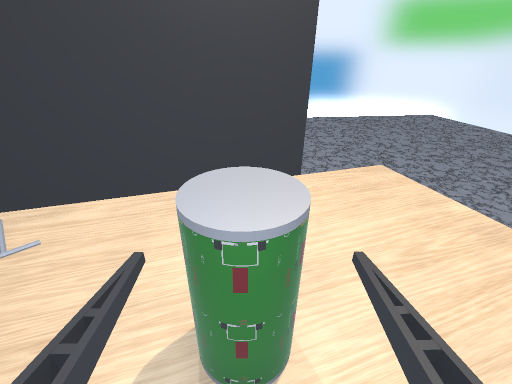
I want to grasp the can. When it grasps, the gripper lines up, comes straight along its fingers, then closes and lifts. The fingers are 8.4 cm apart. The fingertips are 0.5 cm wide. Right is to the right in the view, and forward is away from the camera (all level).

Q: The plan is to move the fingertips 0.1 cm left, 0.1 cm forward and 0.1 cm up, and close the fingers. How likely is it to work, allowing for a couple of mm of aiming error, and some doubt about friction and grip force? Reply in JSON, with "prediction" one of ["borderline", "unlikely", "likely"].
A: {"prediction": "unlikely"}
